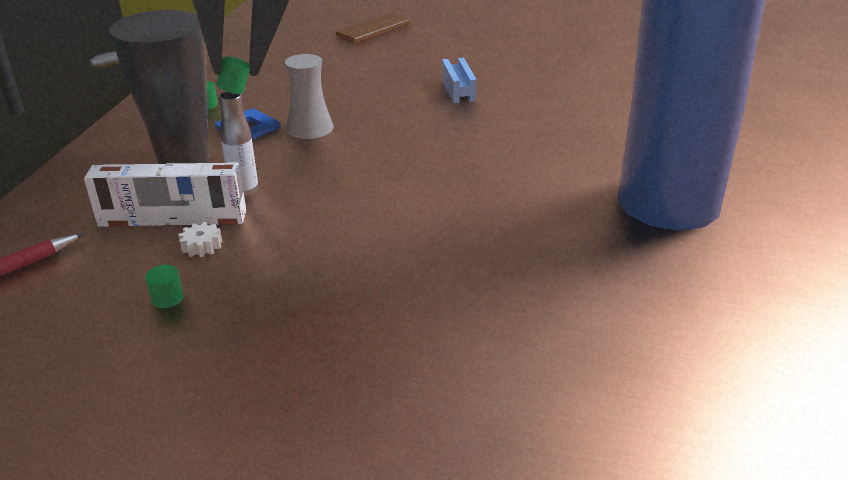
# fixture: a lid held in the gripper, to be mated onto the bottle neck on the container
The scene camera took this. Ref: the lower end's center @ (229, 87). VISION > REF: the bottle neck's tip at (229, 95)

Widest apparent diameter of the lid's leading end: 29 px
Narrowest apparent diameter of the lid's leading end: 9 px
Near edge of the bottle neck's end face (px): (230, 99)
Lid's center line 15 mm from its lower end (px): (235, 65)
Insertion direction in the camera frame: [0.00, 0.82, 0.58]
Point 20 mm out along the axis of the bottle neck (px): (225, 65)
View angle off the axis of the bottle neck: 66°
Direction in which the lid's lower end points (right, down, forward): [-0.35, 0.84, 0.43]
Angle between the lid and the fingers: 11°
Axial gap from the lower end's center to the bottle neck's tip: 4.9 mm
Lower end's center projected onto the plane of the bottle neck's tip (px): (231, 94)
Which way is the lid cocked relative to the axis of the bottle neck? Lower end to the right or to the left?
Left
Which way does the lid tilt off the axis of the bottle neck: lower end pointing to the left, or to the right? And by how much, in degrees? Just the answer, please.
Left, 22°
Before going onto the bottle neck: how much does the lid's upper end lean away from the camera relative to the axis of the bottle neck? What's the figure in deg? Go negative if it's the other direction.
3
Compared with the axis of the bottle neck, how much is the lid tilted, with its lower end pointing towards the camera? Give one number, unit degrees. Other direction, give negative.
3
